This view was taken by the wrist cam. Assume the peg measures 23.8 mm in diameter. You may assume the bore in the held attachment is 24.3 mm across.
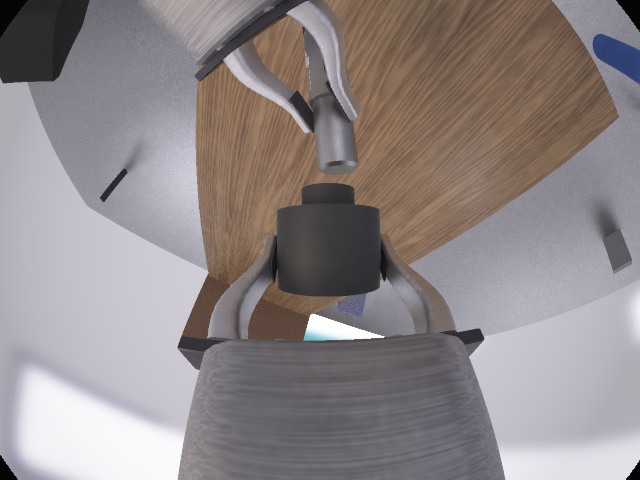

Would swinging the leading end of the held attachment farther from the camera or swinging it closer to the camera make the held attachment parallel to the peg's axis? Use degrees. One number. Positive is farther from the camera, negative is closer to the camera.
-1
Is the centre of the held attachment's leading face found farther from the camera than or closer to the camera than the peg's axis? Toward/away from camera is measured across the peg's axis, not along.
closer
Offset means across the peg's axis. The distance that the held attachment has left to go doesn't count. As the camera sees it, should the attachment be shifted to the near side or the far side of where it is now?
the far side
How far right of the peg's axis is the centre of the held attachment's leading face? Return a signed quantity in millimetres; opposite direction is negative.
-7.0
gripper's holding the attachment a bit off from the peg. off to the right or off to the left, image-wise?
to the left
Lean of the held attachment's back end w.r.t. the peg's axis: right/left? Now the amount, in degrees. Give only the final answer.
left, 4°
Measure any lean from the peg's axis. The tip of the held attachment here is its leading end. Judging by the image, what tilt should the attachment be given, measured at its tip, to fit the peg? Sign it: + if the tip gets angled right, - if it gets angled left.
-4°
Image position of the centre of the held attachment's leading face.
(328, 189)
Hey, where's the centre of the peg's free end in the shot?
(338, 170)
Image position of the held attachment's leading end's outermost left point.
(301, 189)
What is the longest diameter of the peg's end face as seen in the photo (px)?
34 px
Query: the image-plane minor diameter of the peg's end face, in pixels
9 px
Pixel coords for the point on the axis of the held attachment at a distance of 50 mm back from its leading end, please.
(328, 281)
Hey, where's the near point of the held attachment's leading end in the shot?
(326, 182)
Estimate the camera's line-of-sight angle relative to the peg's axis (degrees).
74°
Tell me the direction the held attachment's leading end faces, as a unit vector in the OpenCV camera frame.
[-0.01, -1.00, -0.02]
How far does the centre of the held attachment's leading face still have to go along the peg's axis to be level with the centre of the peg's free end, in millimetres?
11.9 mm
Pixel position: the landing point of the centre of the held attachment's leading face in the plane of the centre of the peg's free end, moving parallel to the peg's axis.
(326, 168)
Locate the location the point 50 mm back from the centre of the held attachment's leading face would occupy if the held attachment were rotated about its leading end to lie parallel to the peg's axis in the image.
(335, 280)
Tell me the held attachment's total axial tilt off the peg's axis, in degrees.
5°
